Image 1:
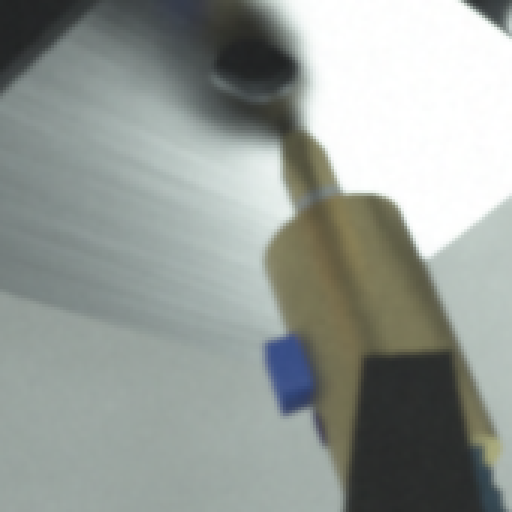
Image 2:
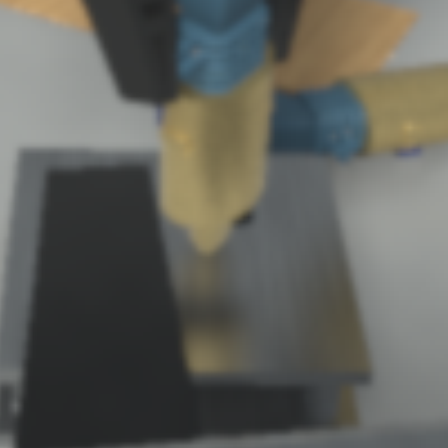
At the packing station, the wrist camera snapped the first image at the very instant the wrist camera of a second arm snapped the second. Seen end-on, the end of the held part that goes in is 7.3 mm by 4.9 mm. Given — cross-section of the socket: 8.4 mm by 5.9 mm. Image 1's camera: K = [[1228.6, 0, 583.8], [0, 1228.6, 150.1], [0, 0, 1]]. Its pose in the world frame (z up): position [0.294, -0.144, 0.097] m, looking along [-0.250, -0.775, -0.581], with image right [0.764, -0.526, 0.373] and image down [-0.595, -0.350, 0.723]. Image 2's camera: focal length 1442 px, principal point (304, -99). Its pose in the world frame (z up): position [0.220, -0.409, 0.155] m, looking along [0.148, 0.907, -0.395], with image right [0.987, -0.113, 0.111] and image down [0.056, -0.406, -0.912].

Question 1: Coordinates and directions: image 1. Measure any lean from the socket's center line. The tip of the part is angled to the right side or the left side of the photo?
It is angled to the left side.

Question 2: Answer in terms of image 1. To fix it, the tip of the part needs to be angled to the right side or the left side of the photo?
It needs to be angled to the right side.

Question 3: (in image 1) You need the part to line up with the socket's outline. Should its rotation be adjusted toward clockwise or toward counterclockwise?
It should be adjusted toward counterclockwise.

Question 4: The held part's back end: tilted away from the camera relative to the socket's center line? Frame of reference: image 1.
yes

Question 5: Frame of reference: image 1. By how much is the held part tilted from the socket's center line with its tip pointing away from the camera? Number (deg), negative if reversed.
-9.9

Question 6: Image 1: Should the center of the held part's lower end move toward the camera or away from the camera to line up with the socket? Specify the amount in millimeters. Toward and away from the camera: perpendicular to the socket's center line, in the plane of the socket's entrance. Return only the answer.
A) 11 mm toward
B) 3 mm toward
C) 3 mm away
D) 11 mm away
A

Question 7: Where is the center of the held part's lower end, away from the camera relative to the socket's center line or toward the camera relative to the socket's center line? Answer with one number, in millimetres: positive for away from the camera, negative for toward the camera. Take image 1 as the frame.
+11

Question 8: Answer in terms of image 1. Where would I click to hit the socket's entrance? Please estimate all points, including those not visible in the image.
(256, 71)

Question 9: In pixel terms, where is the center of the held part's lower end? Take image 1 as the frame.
(296, 142)

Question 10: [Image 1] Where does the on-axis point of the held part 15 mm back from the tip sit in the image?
(345, 270)

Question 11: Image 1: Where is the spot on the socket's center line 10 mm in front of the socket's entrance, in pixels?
(281, 149)

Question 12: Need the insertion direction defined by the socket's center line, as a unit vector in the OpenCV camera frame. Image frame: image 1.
[-0.37, -0.72, 0.58]

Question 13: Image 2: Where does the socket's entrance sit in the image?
(235, 208)

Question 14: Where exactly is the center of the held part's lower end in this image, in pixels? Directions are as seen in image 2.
(210, 241)

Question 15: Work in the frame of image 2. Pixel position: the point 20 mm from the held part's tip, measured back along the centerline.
(215, 147)

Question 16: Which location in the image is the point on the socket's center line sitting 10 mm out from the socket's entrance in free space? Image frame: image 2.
(240, 157)

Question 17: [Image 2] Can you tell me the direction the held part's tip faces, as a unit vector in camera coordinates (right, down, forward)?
[-0.07, 0.83, 0.55]

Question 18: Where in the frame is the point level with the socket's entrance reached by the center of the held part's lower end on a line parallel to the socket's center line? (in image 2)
(210, 244)

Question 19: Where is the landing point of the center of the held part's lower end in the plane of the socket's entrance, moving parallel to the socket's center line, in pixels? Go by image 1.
(294, 138)

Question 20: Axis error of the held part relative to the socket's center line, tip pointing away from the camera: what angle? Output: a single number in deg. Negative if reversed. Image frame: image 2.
+10.0

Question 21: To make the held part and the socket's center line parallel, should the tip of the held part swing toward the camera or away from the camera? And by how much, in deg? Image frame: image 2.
10.0° toward

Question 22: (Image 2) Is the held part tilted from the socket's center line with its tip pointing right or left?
right

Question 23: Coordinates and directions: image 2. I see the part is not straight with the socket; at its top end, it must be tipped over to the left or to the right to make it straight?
It must be tipped to the right.

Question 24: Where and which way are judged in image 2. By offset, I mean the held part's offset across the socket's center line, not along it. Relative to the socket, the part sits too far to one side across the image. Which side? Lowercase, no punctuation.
left
